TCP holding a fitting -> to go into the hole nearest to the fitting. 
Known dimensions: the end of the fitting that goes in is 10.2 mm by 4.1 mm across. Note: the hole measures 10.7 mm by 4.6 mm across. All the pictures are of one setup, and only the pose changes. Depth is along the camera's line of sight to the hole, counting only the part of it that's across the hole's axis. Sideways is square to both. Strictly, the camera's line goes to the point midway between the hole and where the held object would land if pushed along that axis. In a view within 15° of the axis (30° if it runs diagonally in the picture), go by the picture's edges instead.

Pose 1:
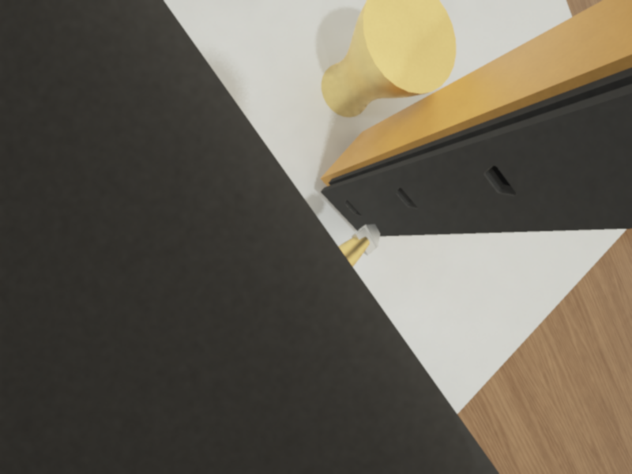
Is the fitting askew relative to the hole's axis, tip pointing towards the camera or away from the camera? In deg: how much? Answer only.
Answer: 4° away

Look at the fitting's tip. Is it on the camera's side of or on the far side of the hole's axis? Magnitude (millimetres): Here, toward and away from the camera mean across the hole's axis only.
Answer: 4.4 mm to the far side
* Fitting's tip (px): [376, 228]
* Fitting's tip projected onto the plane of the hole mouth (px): [398, 200]

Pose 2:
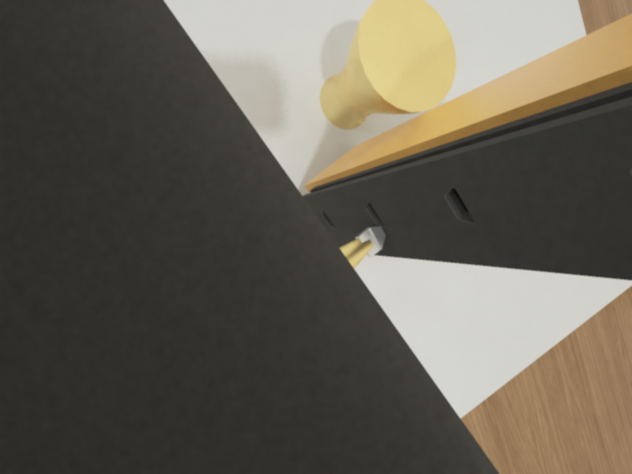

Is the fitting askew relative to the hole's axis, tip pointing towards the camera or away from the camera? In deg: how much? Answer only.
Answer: 8° towards

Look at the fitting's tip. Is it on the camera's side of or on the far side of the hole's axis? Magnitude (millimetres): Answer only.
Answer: 2.6 mm to the far side
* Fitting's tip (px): [381, 230]
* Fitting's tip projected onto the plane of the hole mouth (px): [382, 229]

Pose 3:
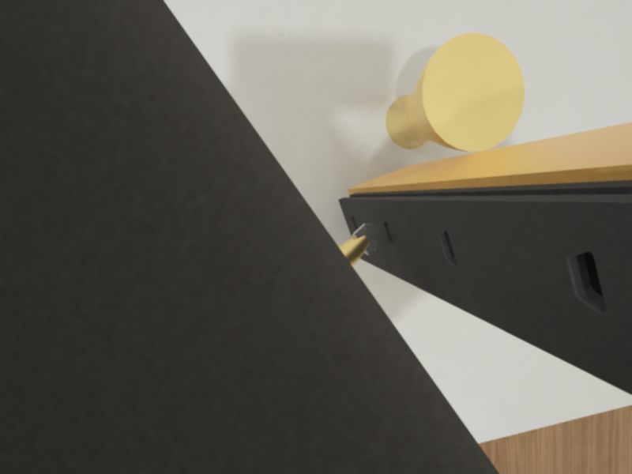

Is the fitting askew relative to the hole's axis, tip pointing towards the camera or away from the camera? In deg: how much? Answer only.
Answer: 10° away

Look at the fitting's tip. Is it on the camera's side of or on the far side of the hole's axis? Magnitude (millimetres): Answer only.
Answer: 1.7 mm to the camera's side
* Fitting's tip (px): [376, 228]
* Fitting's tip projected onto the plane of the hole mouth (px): [385, 224]

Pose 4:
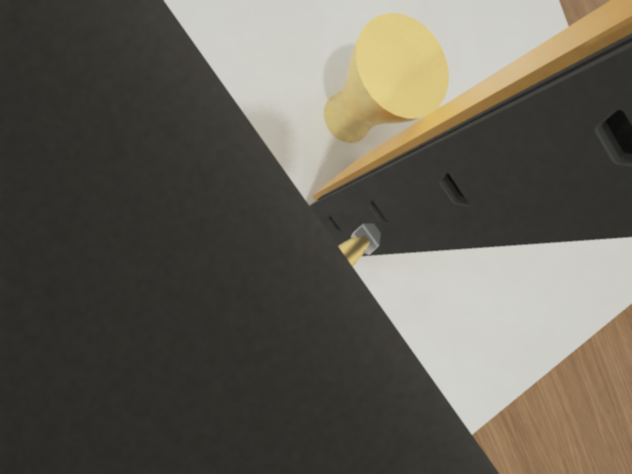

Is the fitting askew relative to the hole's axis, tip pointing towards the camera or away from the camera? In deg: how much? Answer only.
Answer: 0°
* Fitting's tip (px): [376, 228]
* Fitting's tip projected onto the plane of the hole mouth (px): [383, 221]

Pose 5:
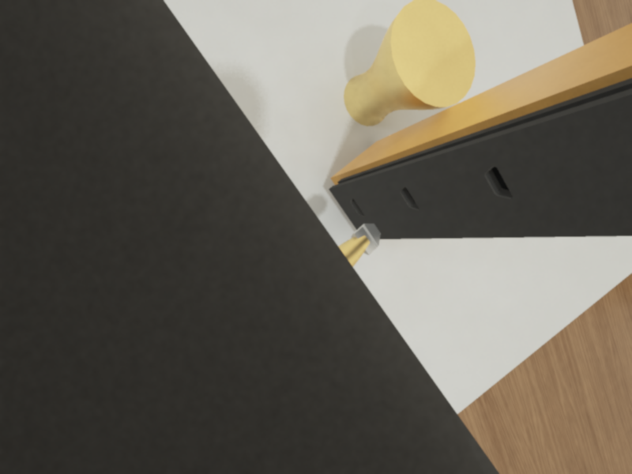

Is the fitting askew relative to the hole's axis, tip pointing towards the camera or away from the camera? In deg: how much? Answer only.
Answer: 0°

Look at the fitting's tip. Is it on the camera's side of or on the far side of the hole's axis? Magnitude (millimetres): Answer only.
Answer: 0.0 mm
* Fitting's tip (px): [376, 228]
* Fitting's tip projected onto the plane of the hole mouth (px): [408, 199]

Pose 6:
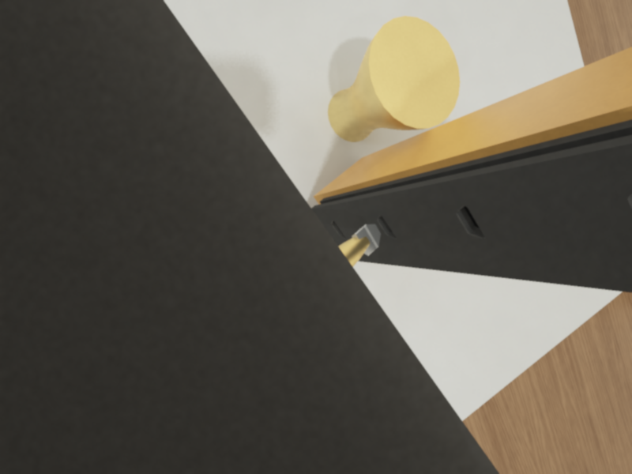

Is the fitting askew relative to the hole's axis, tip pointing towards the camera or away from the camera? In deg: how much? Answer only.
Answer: 0°
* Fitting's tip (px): [376, 228]
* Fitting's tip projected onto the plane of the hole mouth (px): [382, 223]

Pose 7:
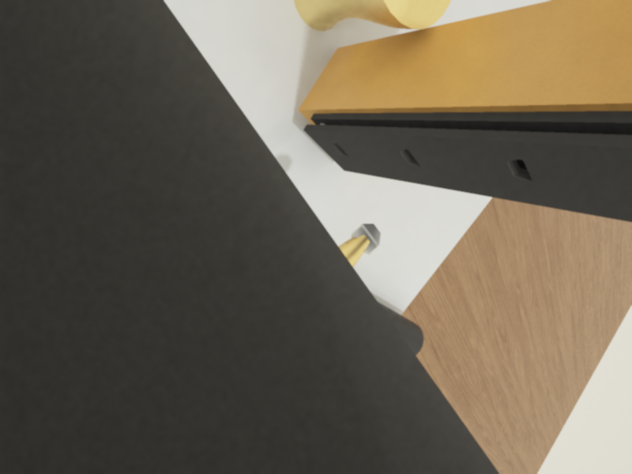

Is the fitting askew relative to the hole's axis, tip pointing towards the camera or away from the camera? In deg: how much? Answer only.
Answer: 15° away

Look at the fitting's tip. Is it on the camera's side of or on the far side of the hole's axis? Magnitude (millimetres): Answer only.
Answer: 2.7 mm to the far side
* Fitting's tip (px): [376, 228]
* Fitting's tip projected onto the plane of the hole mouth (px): [413, 163]

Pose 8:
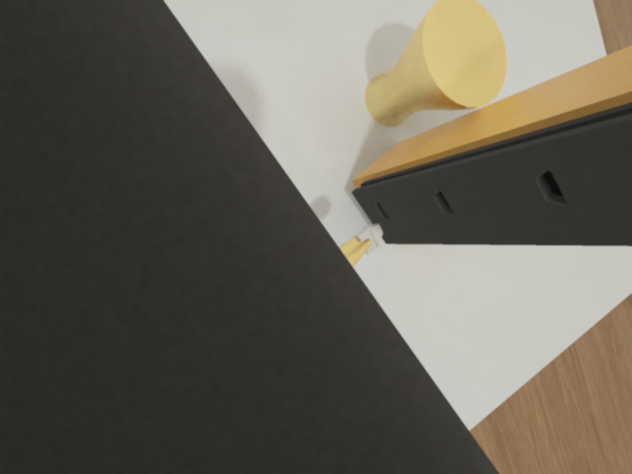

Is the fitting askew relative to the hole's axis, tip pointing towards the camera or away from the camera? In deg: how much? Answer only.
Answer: 8° towards

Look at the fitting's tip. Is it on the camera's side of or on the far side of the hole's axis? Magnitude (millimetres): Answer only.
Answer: 2.7 mm to the far side
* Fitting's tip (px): [379, 227]
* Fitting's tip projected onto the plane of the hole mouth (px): [421, 189]
